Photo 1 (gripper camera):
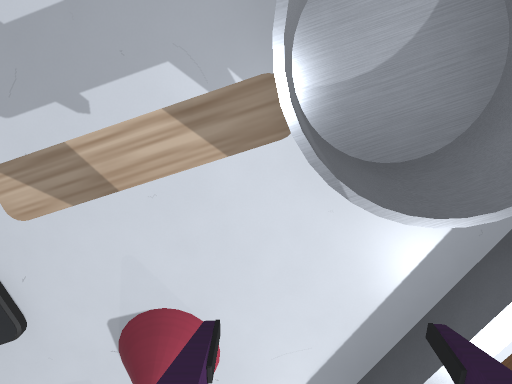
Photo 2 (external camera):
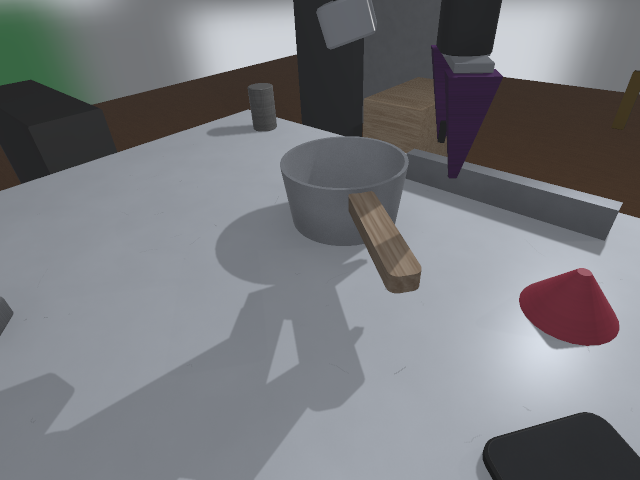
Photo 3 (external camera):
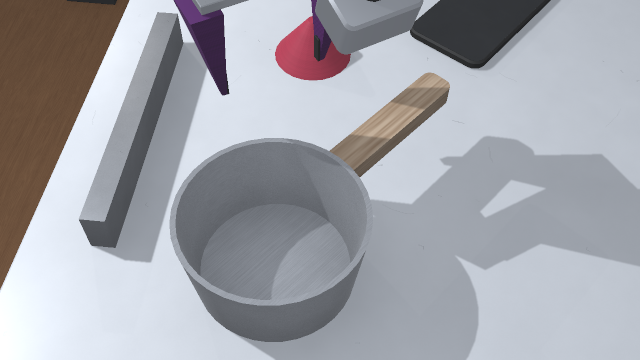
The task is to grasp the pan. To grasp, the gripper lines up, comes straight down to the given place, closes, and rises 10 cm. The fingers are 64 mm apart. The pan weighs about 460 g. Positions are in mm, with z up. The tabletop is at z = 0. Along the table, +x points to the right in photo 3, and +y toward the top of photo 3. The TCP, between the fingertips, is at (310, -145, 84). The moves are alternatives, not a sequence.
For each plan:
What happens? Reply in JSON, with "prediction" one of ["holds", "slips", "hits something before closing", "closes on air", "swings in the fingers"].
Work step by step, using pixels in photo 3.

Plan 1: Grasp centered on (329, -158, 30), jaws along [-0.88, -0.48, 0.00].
Open fingertips: (260, 161) and (341, 128)
Their height above the table: 30 mm
Way in: a finger hits the pan at (248, 140).
Answer: {"prediction": "hits something before closing"}

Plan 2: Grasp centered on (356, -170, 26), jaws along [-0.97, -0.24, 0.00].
Open fingertips: (295, 169) and (383, 153)
Their height above the table: 26 mm
Way in: a finger hits the pan at (287, 139).
Answer: {"prediction": "hits something before closing"}
